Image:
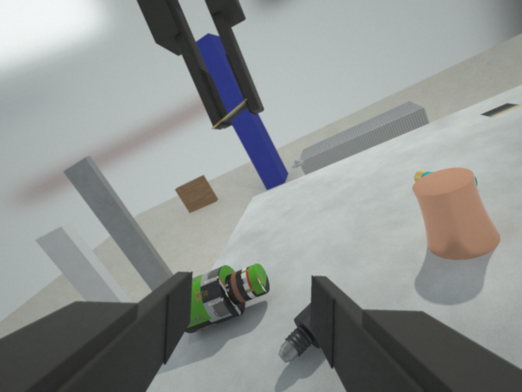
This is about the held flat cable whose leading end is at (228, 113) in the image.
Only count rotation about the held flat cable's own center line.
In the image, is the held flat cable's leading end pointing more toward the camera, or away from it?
toward
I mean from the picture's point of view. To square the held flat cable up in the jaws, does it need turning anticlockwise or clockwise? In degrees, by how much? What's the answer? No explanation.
clockwise, 15°
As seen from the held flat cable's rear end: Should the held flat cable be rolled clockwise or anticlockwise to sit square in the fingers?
anticlockwise
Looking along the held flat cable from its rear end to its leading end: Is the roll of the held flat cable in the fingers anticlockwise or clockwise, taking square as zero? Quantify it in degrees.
clockwise, 15°
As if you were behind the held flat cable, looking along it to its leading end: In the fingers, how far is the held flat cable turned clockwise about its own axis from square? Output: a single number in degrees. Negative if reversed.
+15
